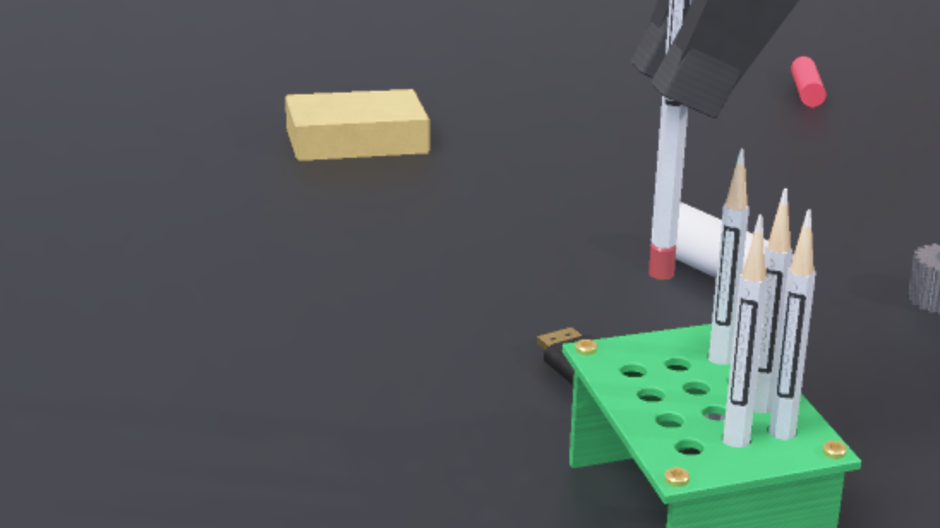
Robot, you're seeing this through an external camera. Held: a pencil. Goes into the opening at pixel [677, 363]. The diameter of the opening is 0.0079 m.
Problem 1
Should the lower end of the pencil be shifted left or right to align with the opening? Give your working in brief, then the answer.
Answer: Leading end at [661, 276], opening at [677, 363]
Gap along the axis ≈ 27.5 mm
Pushed straight in, it lands at [654, 359]
Its miss has a component of 23.7 px left
Scale that way ≈ 3.39 px/mm
Offset = 23.7 / 3.39 = 7.0 mm
So: right
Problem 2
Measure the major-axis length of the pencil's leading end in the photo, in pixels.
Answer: 19 px
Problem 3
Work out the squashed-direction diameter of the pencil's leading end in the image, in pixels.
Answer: 8 px
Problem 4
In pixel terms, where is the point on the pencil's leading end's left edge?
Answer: [651, 275]
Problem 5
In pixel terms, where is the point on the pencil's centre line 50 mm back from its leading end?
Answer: [674, 115]
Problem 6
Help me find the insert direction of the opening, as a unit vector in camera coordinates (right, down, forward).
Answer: [-0.08, 0.91, 0.40]
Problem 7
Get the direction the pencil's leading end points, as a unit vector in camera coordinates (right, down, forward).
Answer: [-0.08, 0.91, 0.40]
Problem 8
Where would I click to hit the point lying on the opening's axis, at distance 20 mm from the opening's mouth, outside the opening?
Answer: [683, 303]
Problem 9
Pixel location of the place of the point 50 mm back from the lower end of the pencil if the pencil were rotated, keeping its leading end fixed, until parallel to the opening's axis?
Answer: [674, 115]
